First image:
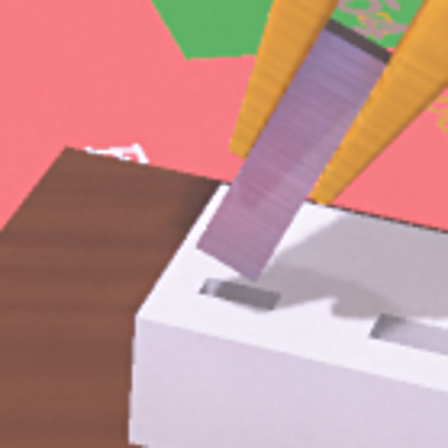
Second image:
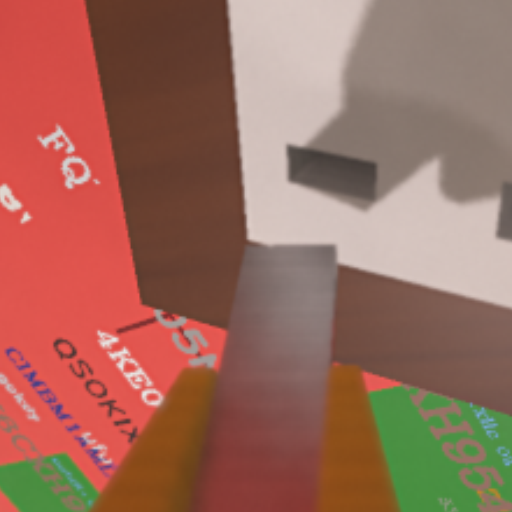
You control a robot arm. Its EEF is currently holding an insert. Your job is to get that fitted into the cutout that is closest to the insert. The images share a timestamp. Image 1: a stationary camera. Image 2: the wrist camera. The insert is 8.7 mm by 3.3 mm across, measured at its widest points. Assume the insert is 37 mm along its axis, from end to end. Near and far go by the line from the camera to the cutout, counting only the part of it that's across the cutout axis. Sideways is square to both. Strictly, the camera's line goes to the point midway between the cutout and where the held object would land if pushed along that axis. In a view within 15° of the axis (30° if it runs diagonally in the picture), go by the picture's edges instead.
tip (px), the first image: [228, 258]
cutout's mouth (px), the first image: [239, 293]
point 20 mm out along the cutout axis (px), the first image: [249, 157]
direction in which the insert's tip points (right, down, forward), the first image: [-0.35, 0.80, 0.49]
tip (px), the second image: [292, 258]
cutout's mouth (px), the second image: [330, 172]
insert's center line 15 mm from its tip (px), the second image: [278, 365]
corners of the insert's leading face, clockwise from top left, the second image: [246, 245], [336, 244], [337, 271], [249, 272]
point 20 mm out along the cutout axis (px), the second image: [228, 280]
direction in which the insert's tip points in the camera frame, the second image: [0.00, -0.59, 0.81]
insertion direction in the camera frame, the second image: [0.38, -0.52, 0.76]
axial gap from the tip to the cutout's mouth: 8 mm
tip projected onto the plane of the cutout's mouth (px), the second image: [327, 218]
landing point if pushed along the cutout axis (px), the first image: [224, 313]
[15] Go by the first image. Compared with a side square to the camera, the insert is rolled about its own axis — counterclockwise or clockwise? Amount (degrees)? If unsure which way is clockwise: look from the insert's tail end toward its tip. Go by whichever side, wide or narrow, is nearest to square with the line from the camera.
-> 1° counterclockwise
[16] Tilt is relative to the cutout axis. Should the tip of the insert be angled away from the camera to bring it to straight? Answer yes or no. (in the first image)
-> no
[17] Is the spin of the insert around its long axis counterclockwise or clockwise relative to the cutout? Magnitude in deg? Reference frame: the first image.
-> 2° counterclockwise
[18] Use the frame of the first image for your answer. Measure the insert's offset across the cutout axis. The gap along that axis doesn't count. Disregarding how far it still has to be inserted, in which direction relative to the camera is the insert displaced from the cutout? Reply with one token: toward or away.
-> toward
